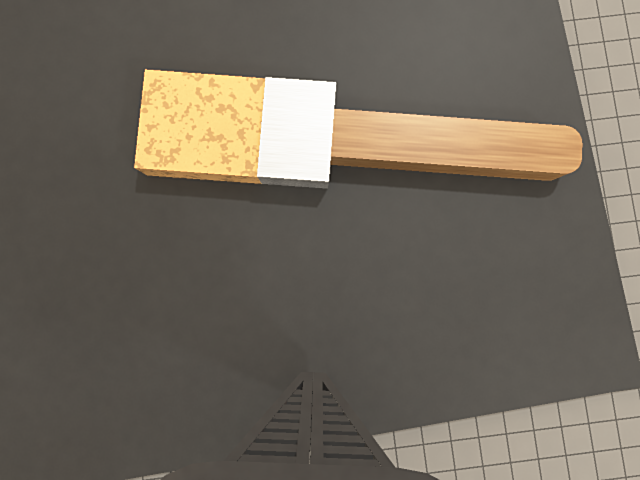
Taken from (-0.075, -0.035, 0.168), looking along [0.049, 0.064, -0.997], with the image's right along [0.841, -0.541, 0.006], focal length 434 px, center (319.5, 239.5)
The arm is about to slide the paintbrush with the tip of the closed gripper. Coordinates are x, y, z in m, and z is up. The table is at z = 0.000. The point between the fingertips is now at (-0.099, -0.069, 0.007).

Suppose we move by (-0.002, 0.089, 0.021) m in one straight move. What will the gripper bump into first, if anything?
Nothing

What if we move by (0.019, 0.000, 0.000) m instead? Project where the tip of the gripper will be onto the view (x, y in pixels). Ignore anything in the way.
(356, 361)

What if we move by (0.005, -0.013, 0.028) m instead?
(347, 443)
